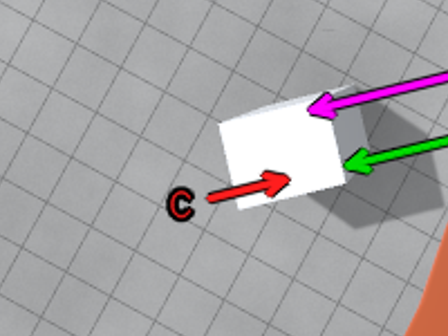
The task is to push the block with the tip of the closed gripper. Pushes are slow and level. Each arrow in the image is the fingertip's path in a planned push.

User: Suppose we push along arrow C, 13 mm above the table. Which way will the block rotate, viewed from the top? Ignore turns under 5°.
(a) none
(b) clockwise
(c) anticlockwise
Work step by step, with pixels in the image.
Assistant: The push goes from (210, 198) to (284, 179).
In the image, it goes mostly right.
The center of mass is at (301, 141).
The push's line passes below the center of mass.
Pushing right, below the center of mass, turns it counterclockwise.
Answer: c
